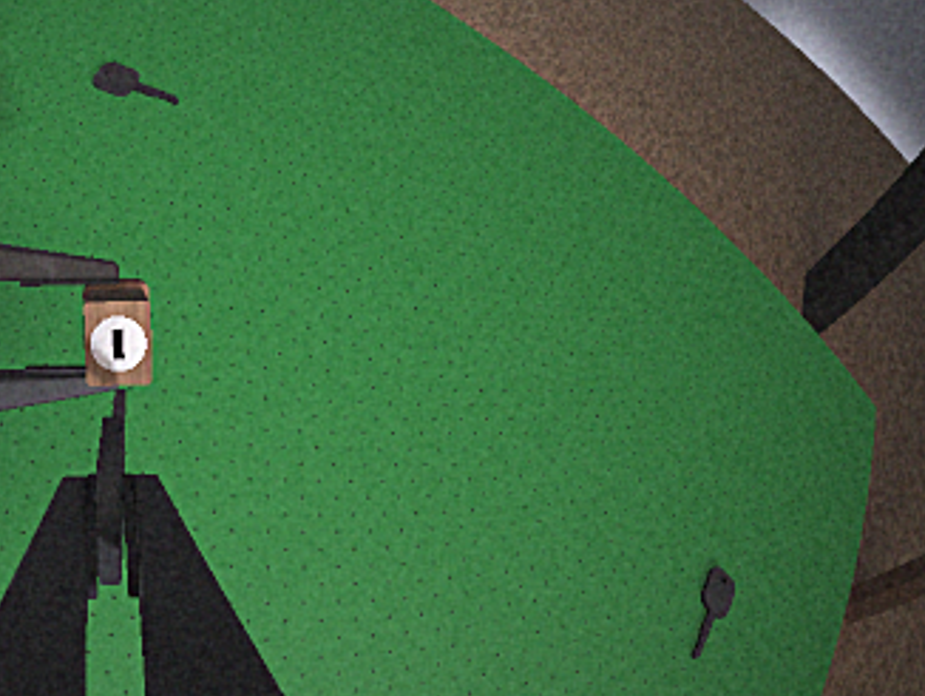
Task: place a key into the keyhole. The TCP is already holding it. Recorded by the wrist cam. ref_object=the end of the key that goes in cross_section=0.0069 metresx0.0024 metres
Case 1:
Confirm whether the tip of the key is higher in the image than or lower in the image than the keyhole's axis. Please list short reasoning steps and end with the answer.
Tip at (121, 397), keyhole at (118, 343)
Gap along the axis ≈ 5.5 mm
Pushed straight in, it lands at (120, 391)
Its miss has a component of 47.7 px down in the image
Scale that way ≈ 4.19 px/mm
Offset = 47.7 / 4.19 = 11.4 mm
=> lower

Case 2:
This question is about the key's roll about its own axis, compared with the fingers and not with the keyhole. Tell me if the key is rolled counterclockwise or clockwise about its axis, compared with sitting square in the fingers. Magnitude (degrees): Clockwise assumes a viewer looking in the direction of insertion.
0°

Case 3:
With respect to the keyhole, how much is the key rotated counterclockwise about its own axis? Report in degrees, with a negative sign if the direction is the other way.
0

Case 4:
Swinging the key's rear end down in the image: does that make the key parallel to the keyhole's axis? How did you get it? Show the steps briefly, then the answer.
Tip at (121, 397)
50 mm back along its center line: (109, 527)
If it were straight, that would be at (126, 479)
The difference has a component of 49.9 px down in the image
At about 5.71 px/mm, that's 49.9 / 5.71 = 8.7 mm
Its rear end leans asin(8.7 / 50) = 10° that way, so its tip points up in the image
=> no

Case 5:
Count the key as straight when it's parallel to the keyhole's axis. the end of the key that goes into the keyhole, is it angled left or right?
right

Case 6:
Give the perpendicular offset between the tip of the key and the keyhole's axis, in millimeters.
11.4
